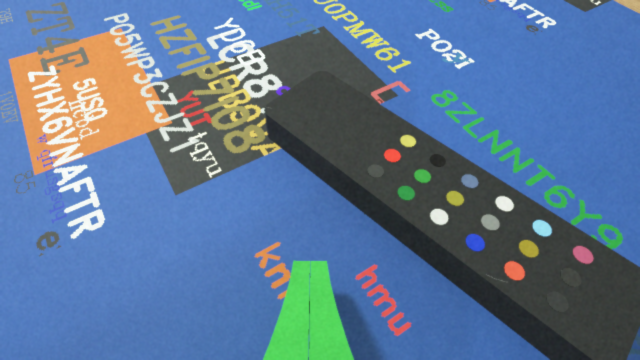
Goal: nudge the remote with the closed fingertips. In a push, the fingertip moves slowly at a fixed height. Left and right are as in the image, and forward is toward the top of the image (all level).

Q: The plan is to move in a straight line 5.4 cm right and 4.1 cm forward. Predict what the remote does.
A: It slides along with almost no turn.

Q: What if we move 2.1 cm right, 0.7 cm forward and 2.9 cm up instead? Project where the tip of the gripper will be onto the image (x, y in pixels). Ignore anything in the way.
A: (373, 224)

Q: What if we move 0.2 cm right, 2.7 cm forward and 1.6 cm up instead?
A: (316, 194)
